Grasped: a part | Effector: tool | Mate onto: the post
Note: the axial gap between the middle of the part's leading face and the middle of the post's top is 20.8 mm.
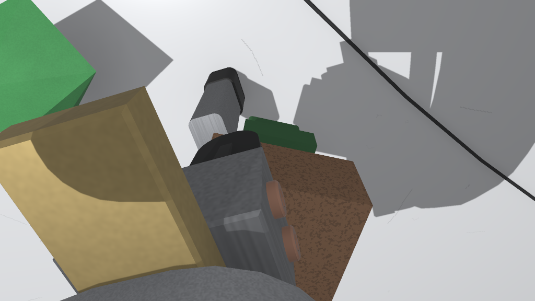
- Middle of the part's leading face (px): [267, 150]
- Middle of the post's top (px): [211, 138]
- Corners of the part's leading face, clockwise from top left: [249, 115], [300, 125], [283, 182], [236, 173]
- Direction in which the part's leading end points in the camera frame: [-0.01, -0.45, 0.89]
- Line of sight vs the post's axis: 26 degrees
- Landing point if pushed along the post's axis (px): [266, 132]
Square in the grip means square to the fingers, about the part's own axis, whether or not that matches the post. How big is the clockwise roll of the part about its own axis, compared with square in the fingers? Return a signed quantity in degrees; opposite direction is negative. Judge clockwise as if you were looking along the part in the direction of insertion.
29
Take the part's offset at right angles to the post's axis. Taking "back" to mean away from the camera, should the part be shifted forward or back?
back
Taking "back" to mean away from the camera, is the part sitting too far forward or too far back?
too far forward
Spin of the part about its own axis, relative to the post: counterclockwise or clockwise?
Clockwise
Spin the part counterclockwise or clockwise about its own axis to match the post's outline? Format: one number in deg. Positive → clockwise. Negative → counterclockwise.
-29
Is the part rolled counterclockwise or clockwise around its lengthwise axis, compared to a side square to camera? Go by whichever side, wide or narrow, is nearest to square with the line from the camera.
Clockwise
